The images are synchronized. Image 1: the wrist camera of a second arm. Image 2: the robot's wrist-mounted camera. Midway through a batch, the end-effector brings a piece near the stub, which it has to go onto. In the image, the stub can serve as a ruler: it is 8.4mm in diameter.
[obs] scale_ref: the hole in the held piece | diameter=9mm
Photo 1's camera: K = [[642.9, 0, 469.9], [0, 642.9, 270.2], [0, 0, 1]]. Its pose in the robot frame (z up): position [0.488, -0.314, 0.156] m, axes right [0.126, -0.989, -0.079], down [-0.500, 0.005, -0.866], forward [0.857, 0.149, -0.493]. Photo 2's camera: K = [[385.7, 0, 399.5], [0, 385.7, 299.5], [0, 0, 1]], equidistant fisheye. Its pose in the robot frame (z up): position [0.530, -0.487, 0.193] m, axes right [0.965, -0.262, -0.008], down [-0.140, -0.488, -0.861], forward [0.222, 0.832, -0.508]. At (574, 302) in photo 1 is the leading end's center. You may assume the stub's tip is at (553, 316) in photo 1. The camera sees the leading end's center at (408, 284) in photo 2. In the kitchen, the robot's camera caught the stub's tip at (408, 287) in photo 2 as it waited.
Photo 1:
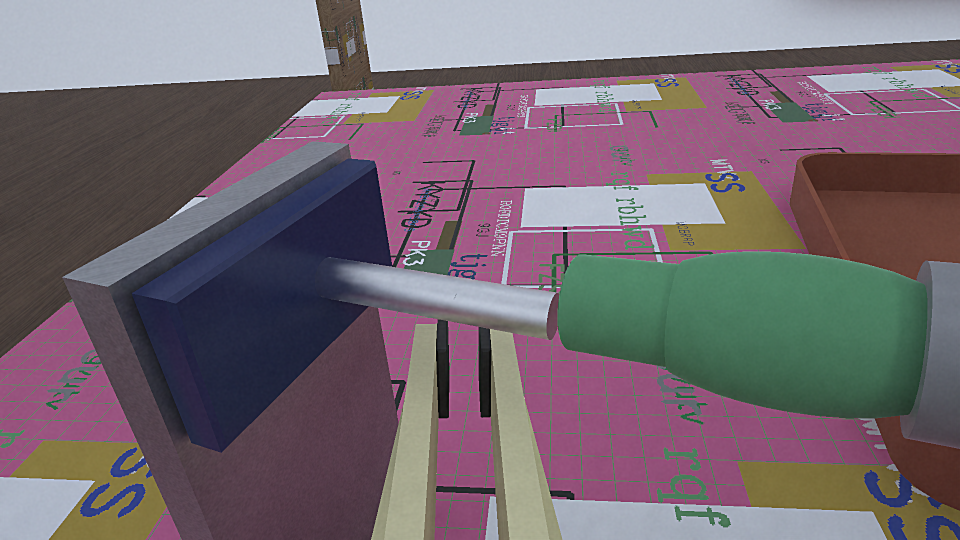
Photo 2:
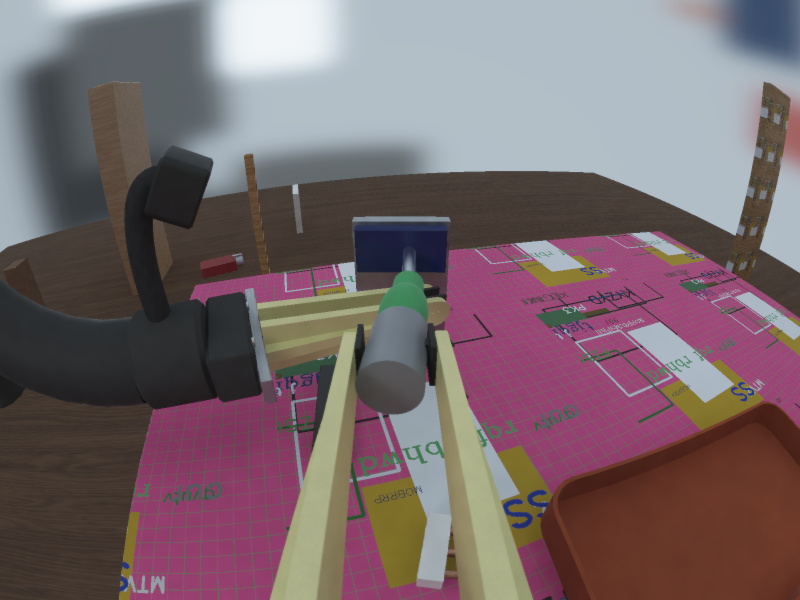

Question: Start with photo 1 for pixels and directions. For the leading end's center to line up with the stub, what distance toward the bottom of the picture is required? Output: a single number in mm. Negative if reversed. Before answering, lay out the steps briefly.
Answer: Leading end at (574, 302), stub at (553, 316)
Gap along the axis ≈ 3.7 mm
Pushed straight on, it lands at (553, 298)
Its miss has a component of 17.4 px toward the top of the picture
Scale that way ≈ 5.81 px/mm
Offset = 17.4 / 5.81 = 3.0 mm
Final answer: 3.0

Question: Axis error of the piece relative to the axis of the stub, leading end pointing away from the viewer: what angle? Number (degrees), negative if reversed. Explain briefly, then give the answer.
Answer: If it were straight, the piece would be seen about 77° from end-on
It's seen about 71° from end-on
Its tail end leans 77 - 71 = 6° toward the viewer, so its leading end points away from the viewer
Final answer: 6

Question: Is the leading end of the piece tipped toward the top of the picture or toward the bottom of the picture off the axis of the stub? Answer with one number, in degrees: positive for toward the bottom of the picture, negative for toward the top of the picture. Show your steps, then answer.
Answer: Leading end at (574, 302)
50 mm back along its center line: (935, 351)
If it were straight, that would be at (926, 358)
The difference has a component of 7.5 px toward the top of the picture
At about 7.41 px/mm, that's 7.5 / 7.41 = 1.0 mm
Its tail end leans asin(1.0 / 50) = 1° that way, so its leading end points toward the bottom of the picture
Final answer: 1

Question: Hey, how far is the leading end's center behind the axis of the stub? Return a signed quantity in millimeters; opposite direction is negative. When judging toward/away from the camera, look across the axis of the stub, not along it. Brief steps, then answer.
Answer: Photo 1: leading end at (574, 302), stub at (553, 316)
Photo 2: leading end at (408, 284), stub at (408, 287)
Let g be the gap along the axis, d the offset away from photo 1's camera, and s the offset downward in photo 1
s ≈ -3.0 mm
In photo 1 it looks 3.0 mm out along the axis: 0.97 g + 0.26 d = 3.0
In photo 2 it looks -0.2 mm across the axis (right is positive): 0.83 d - 0.56 s = -0.2
Solving: g = 3.7 mm, d = -2.3 mm
Final answer: -2.3
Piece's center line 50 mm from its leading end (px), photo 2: (399, 334)
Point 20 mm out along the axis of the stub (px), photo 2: (408, 306)
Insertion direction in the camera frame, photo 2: [0.02, -0.51, 0.86]
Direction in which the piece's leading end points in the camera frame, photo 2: [0.09, -0.44, 0.89]
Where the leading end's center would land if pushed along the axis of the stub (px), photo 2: (408, 281)

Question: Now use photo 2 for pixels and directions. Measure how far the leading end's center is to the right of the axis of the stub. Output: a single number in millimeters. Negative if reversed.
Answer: -0.2

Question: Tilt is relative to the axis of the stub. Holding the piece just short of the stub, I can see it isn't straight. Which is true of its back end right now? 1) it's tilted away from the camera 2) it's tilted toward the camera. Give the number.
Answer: 2

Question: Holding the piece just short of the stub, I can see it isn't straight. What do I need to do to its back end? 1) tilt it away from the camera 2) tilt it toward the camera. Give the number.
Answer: 1
